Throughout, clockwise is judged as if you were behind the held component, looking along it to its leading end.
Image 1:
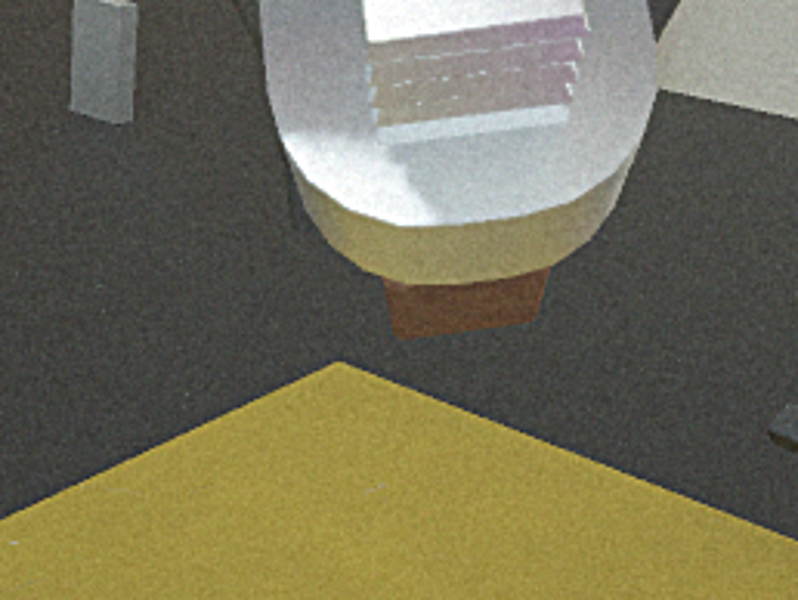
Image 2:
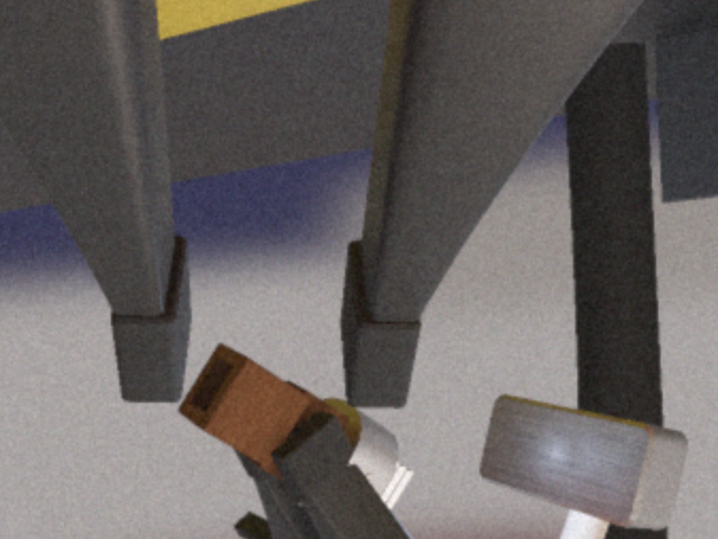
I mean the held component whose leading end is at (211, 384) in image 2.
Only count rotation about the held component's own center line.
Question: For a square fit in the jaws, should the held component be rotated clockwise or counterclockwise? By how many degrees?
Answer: 9° clockwise
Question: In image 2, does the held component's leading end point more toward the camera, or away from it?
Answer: toward
